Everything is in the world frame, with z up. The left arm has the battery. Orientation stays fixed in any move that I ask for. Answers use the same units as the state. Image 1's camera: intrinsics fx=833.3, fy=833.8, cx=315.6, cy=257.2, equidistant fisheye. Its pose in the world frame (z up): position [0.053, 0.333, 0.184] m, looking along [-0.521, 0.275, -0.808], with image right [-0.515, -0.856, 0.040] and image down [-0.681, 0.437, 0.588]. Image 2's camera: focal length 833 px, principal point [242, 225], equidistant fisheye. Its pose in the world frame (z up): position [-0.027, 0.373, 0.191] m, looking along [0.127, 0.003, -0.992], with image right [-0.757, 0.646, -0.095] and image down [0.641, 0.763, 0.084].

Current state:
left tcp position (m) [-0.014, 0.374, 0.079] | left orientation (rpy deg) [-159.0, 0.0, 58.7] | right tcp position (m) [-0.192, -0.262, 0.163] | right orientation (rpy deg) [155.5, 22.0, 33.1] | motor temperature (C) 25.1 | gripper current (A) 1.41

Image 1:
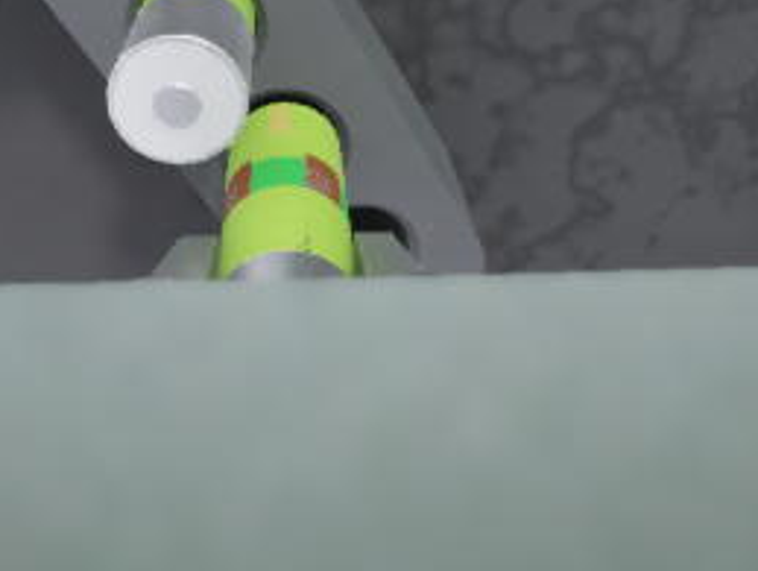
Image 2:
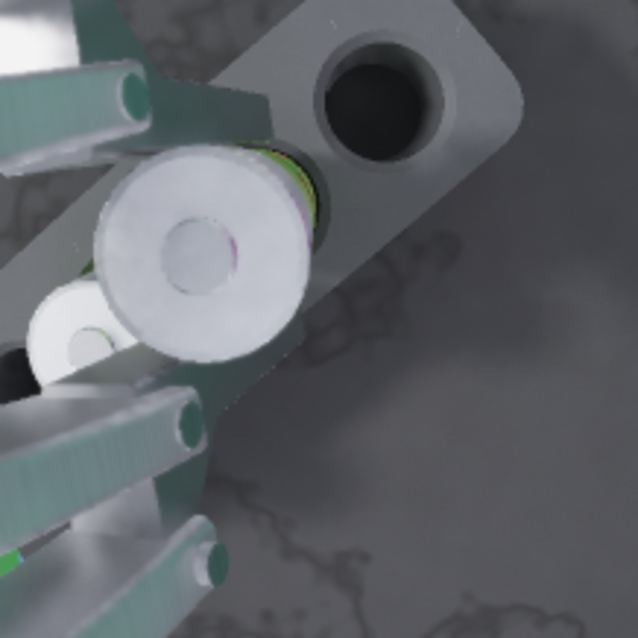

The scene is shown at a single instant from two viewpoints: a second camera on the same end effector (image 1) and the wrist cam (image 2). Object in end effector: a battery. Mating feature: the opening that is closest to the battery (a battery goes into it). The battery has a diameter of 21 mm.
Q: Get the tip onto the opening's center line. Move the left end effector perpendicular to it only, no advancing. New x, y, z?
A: [-0.014, 0.374, 0.079]

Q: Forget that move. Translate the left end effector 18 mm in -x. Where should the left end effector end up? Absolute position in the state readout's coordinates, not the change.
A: [-0.032, 0.374, 0.079]
